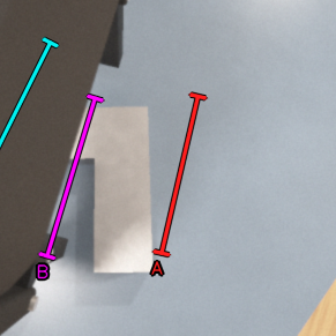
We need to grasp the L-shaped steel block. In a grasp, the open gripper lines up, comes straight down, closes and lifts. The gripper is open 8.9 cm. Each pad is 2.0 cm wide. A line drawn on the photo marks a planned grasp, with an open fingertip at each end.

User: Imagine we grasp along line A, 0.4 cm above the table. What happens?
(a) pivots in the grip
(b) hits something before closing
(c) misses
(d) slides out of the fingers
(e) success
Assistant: b
